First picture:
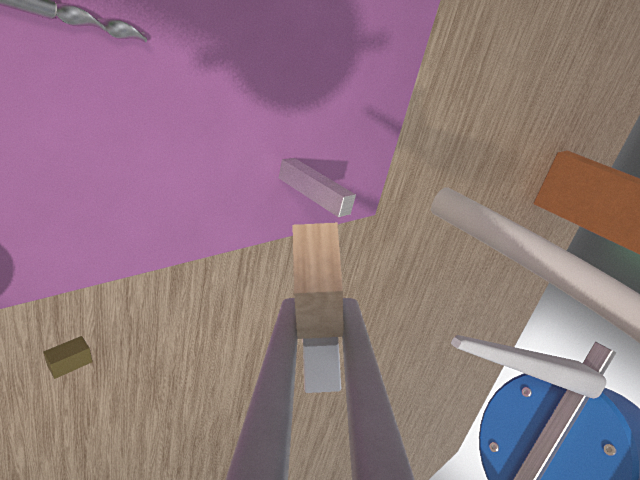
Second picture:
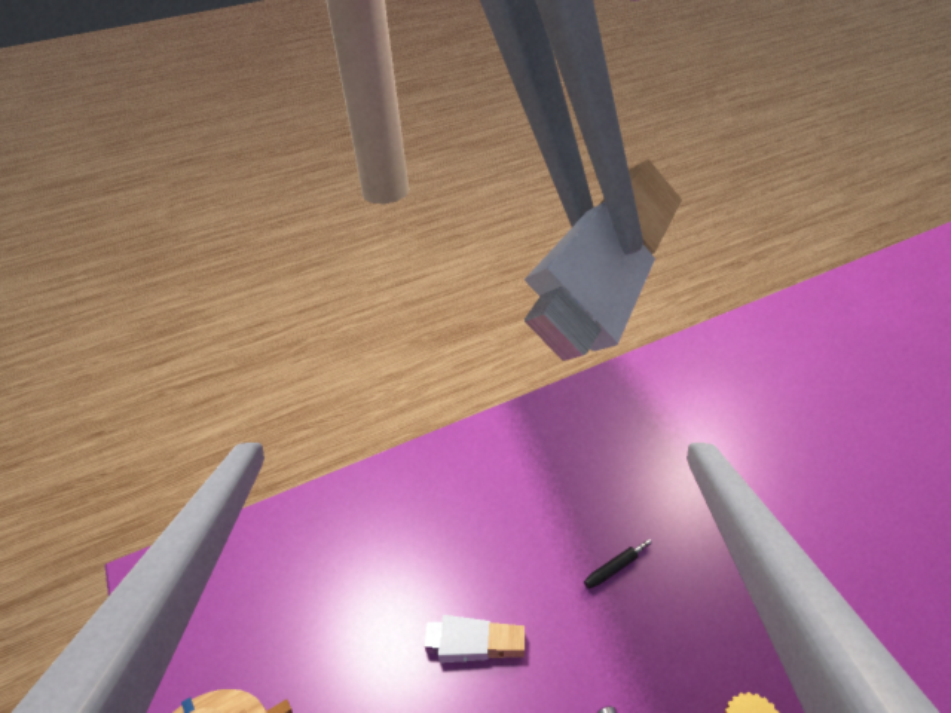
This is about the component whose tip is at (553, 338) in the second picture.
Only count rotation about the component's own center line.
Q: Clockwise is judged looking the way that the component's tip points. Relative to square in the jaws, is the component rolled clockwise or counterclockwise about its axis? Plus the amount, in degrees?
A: 3 degrees counterclockwise
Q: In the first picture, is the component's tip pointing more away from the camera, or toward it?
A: away
